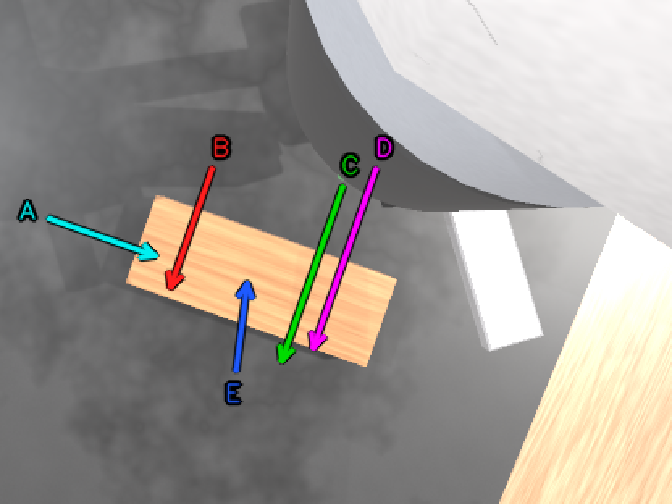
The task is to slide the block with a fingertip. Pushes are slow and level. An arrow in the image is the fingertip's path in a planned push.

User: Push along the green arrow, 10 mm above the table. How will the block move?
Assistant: It slides, and turns clockwise by about 55° (seen from above).
